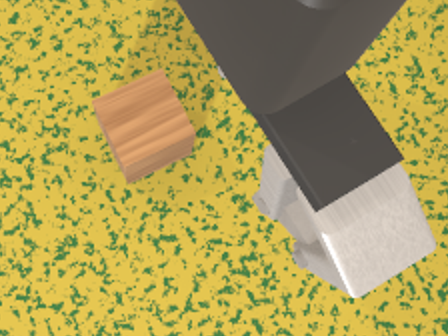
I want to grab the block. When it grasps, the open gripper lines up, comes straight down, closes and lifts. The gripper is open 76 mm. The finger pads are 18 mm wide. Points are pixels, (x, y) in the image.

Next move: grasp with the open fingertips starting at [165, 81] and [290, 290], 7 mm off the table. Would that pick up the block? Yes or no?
No
